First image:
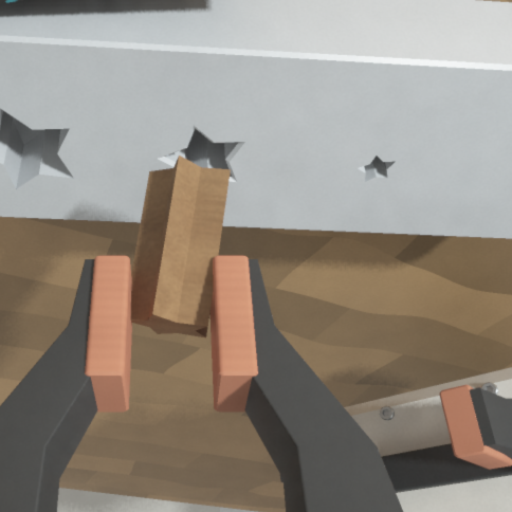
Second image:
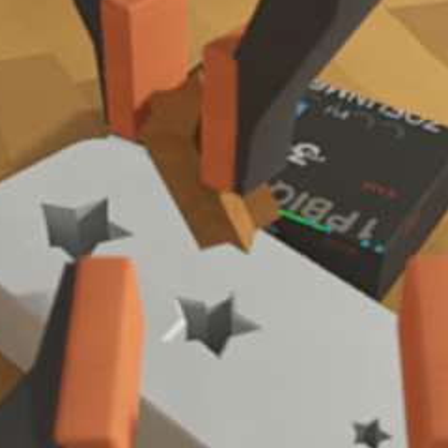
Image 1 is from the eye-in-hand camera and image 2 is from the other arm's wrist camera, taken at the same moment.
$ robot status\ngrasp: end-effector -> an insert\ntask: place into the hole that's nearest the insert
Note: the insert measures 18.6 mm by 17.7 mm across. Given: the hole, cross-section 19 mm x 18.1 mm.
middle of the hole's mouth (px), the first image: (203, 160)
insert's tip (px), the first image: (193, 177)
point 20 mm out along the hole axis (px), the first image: (205, 221)
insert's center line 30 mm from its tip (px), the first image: (172, 307)
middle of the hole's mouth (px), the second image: (210, 322)
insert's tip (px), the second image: (237, 223)
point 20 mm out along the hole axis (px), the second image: (210, 252)
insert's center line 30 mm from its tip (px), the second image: (187, 121)
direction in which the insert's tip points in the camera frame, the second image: [0.28, 0.53, 0.80]
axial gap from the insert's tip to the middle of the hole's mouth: 18.0 mm
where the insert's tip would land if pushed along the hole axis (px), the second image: (235, 286)
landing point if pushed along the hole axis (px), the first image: (191, 121)

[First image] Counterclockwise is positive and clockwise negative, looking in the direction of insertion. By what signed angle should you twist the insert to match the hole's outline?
-4°

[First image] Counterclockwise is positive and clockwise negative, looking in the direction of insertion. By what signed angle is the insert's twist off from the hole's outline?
+4°

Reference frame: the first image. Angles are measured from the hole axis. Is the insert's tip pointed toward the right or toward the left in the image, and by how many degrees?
Toward the right, 10°

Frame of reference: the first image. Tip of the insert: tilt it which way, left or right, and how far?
10° to the left

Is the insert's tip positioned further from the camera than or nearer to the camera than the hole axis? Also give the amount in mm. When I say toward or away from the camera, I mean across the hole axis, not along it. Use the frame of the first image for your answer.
nearer, 12.6 mm

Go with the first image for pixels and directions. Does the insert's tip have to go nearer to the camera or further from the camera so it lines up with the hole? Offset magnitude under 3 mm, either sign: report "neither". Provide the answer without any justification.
further

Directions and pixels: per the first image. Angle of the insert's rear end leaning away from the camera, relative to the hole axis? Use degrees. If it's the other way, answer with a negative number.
19

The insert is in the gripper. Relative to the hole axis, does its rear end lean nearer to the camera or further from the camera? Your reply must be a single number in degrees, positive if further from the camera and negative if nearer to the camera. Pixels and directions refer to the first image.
19

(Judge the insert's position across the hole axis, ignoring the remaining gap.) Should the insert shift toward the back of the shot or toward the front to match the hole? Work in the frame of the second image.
Toward the front
